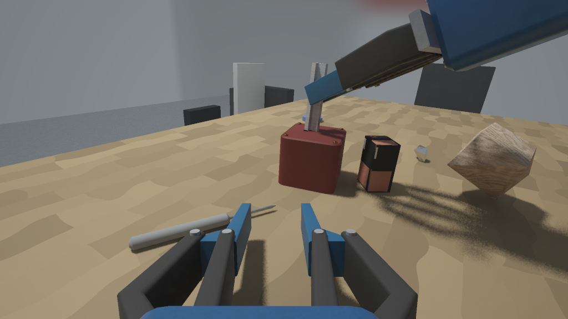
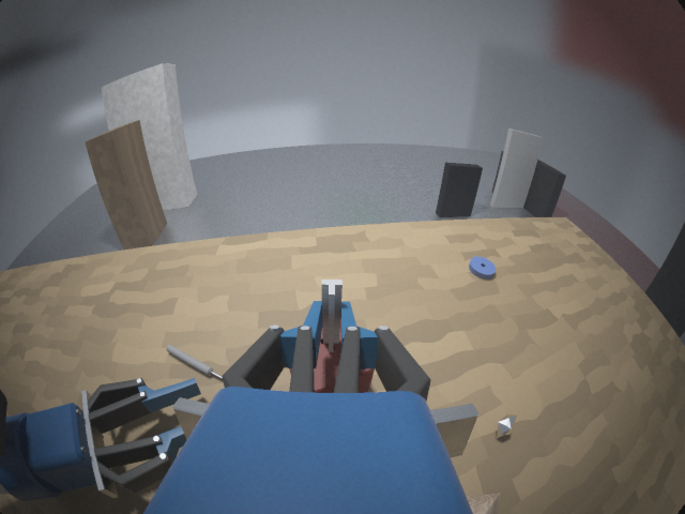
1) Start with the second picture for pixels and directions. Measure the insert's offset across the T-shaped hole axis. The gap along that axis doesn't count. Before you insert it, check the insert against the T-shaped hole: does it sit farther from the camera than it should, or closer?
Closer
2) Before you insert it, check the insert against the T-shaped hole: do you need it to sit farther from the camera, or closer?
Farther
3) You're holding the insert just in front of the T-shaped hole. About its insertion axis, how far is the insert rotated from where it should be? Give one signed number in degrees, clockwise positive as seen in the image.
+23°
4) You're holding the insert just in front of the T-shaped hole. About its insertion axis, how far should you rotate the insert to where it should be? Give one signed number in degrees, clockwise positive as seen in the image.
-23°
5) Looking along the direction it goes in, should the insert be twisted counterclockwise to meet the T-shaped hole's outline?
Yes.
